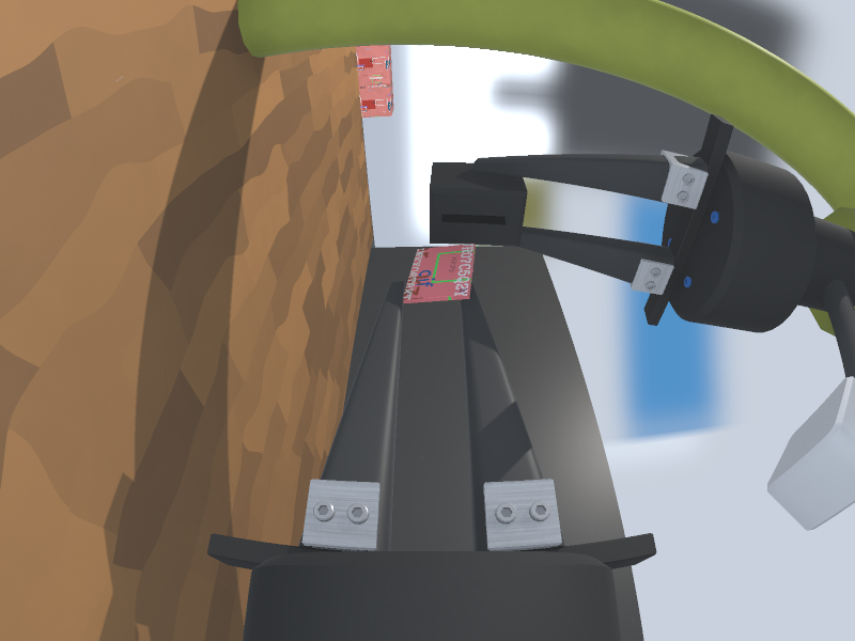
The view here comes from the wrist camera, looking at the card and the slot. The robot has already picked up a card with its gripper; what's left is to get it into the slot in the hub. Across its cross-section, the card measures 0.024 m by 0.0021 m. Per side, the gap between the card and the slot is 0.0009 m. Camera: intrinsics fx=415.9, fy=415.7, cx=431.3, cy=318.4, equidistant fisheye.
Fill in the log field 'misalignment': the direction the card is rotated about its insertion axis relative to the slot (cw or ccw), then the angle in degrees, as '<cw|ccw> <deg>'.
ccw 12.9

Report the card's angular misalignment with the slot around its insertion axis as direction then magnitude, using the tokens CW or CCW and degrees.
CCW 12.9

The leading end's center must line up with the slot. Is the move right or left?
Right

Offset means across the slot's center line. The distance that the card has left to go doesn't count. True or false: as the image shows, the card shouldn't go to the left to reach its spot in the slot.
True

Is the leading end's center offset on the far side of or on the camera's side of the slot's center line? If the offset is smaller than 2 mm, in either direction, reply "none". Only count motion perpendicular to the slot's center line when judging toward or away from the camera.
Far side

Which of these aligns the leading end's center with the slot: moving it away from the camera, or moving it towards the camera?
Towards

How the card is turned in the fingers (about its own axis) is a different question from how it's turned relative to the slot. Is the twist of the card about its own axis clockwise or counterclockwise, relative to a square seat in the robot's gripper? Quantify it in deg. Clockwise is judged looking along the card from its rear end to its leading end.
Counterclockwise, 12.8°

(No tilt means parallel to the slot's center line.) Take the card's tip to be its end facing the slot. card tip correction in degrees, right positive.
-5.7

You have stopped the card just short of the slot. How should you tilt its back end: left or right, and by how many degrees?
Right, 5.7°
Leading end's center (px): (446, 248)
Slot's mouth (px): (474, 219)
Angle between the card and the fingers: 8.7°
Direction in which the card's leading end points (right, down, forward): [0.15, -0.69, 0.71]
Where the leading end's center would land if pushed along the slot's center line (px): (446, 246)
